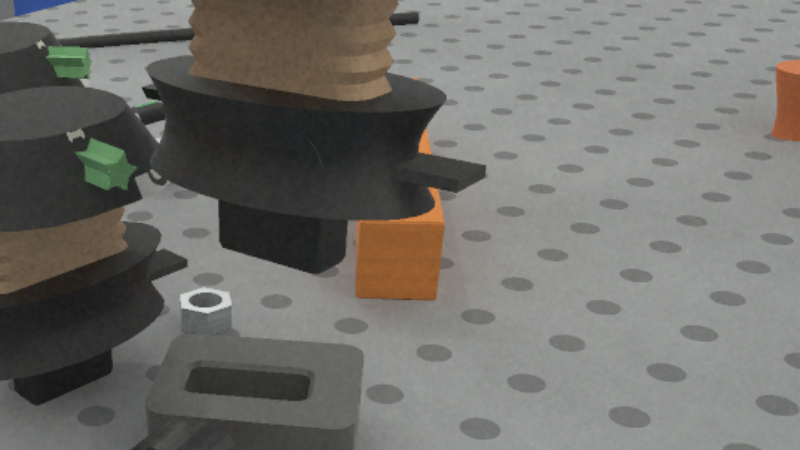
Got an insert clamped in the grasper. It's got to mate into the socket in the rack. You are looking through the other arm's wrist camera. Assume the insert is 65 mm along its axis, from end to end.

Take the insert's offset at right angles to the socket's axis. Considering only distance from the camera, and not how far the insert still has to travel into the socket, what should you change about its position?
Move it farther from the camera
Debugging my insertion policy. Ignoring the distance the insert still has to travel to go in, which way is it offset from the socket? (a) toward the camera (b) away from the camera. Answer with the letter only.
a
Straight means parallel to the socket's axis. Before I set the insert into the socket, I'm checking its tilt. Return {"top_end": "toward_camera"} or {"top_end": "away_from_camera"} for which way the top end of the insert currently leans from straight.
{"top_end": "away_from_camera"}
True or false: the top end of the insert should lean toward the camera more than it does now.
True
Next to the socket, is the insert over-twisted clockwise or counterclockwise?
clockwise
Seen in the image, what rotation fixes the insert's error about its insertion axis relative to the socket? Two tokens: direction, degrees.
anticlockwise 29
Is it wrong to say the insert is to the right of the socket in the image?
No
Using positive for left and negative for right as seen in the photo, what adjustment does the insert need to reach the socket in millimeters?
+6.1 mm
